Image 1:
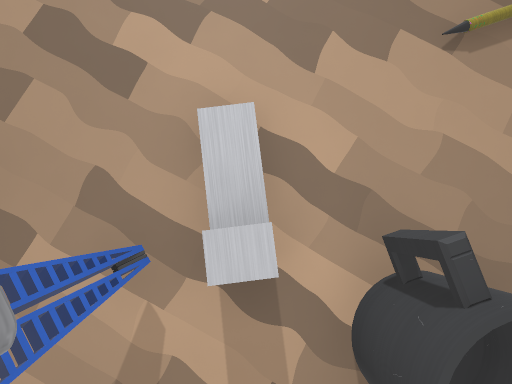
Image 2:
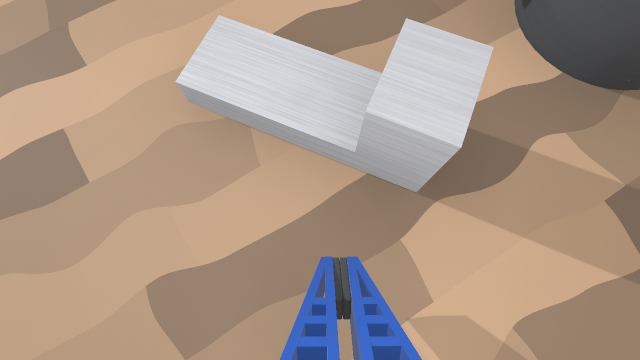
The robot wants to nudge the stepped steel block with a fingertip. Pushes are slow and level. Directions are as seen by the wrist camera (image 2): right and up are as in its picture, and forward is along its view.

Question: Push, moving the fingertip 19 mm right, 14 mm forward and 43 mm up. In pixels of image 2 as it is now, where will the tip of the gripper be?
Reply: (390, 136)

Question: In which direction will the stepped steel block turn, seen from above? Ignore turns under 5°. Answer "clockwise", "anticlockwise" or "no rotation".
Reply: anticlockwise

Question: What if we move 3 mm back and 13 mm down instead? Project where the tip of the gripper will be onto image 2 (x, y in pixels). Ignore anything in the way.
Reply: (339, 309)
